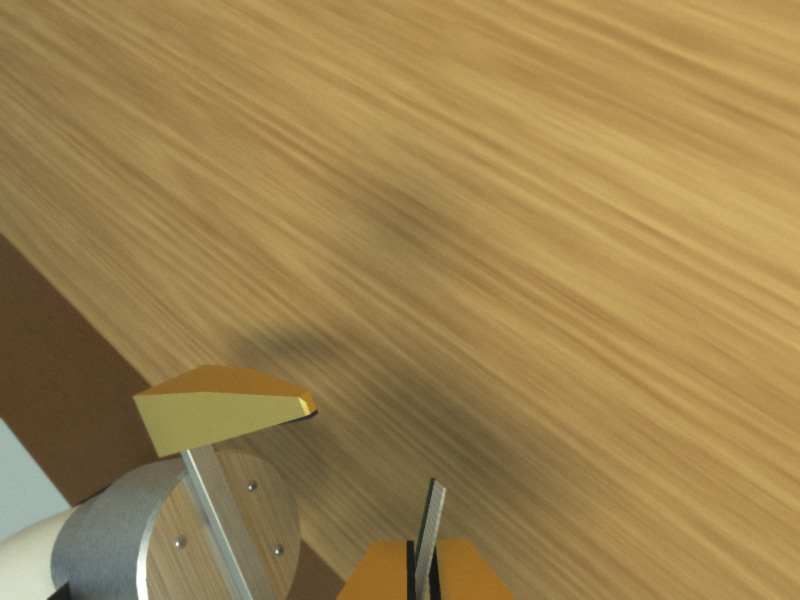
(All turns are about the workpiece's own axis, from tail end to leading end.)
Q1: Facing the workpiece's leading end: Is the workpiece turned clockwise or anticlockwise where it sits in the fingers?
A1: anticlockwise
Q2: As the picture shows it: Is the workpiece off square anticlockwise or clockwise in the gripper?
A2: clockwise
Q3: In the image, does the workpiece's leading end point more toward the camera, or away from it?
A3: away
